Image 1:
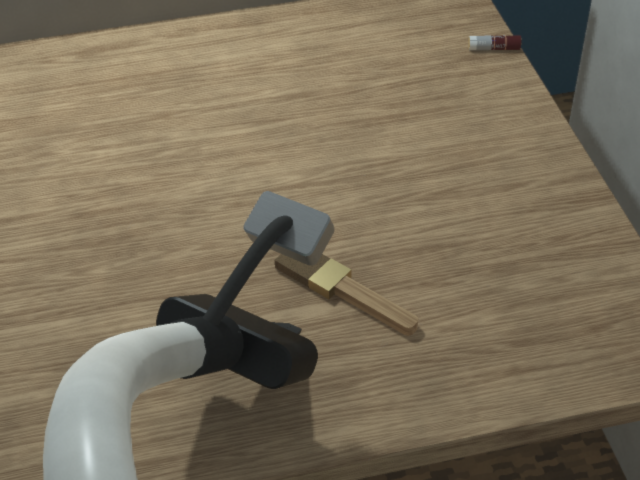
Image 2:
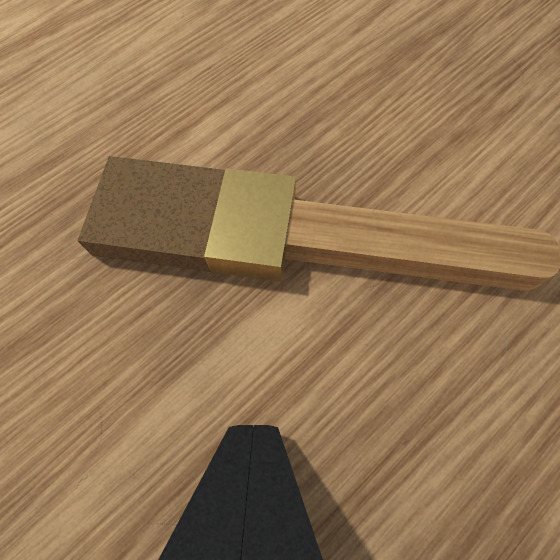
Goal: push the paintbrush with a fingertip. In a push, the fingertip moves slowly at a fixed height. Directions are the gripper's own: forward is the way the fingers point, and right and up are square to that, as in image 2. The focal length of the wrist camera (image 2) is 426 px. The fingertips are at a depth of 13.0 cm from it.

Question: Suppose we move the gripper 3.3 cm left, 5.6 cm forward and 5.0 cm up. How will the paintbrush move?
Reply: It slides, and turns clockwise by about 15° (seen from above).

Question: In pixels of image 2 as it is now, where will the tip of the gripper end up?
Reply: (170, 215)

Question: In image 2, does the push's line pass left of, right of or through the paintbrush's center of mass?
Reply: Left of it

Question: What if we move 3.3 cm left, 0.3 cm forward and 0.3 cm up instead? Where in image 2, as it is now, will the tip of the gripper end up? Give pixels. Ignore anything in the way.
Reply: (147, 414)

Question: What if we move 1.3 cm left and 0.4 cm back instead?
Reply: (210, 439)

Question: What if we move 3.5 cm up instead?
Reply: (249, 332)

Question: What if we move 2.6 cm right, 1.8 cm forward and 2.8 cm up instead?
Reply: (336, 321)
